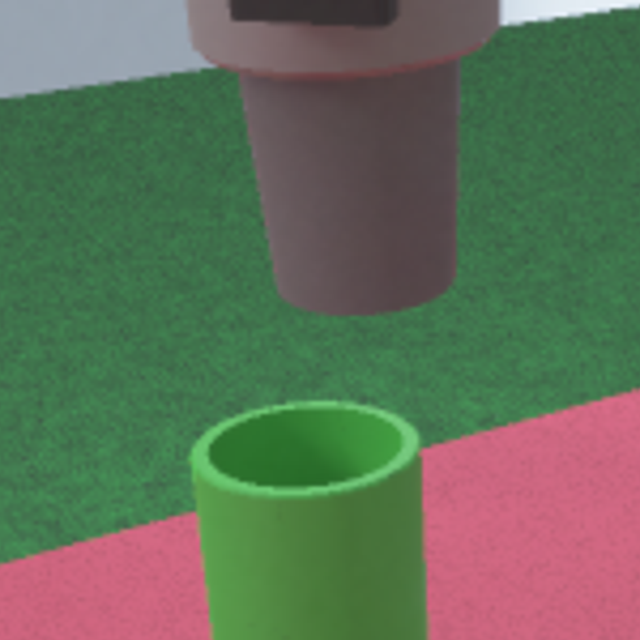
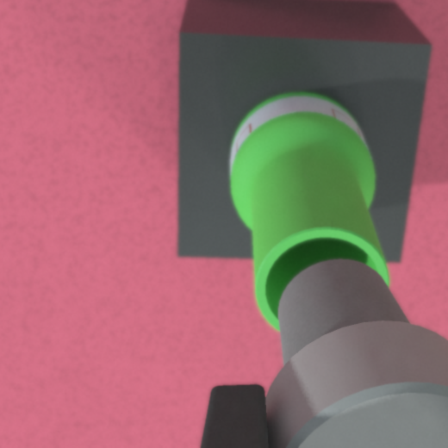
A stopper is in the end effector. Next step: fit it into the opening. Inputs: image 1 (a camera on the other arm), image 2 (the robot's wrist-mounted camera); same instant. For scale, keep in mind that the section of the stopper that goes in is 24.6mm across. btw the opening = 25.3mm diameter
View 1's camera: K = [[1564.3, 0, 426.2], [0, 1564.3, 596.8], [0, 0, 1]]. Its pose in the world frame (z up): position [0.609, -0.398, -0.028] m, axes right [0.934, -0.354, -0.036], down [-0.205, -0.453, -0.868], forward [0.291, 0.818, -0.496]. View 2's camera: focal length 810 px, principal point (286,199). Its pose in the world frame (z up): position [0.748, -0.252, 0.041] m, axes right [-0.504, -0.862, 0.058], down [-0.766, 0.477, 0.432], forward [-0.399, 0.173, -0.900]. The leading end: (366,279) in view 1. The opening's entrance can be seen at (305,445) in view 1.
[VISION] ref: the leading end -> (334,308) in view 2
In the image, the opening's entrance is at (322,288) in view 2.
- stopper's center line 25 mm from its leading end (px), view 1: (349,69)
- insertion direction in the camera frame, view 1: [0.04, 0.87, 0.50]
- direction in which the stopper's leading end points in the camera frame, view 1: [0.05, 0.83, 0.56]
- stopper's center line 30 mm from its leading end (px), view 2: (370,414)
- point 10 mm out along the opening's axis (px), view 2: (327,313)
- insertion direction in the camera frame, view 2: [-0.06, -0.43, 0.90]
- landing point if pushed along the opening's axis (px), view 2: (323,251)
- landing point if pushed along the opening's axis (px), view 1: (375,447)
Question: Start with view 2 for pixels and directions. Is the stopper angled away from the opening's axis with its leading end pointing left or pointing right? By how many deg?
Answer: left, 4.2°
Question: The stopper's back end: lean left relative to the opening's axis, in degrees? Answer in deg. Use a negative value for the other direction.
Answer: -4.2
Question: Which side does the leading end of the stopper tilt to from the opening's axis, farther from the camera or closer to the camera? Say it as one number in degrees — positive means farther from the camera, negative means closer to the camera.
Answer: -1.0
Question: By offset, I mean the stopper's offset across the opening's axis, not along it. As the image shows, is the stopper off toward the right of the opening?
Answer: Yes
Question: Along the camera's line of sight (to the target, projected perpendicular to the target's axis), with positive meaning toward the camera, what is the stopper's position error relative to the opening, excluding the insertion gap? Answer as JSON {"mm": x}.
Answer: {"mm": 9.1}
